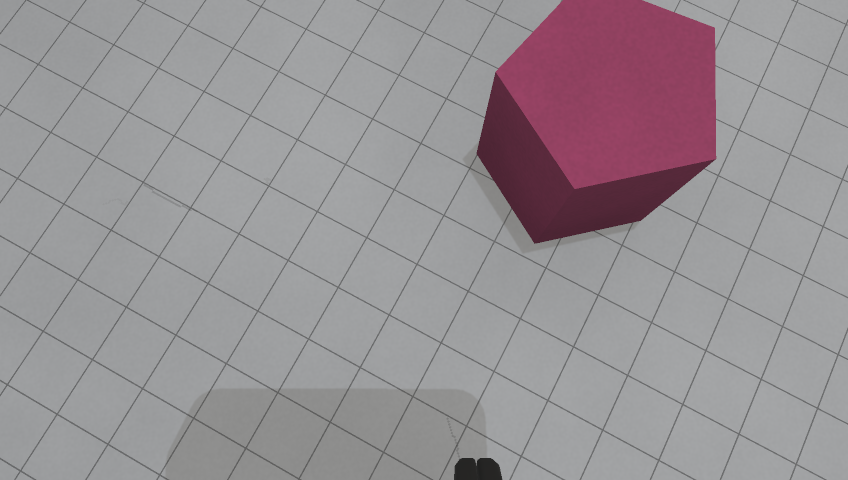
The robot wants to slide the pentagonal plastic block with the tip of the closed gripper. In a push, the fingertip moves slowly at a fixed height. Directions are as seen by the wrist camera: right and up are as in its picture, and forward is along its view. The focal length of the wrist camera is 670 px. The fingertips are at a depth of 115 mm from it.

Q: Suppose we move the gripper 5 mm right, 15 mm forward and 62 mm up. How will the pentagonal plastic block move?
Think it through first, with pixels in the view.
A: The push goes from (475, 469) to (495, 125).
In the view, it goes mostly up.
The center of mass is at (588, 128). Projected to the push's height, it's at (582, 139).
The push's line passes left of the center of mass.
Pushing up, left of the center of mass, turns it clockwise.
Answer: It slides, and turns clockwise by about 20° (seen from above).

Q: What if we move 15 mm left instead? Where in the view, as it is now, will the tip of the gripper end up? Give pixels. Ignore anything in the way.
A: (387, 469)
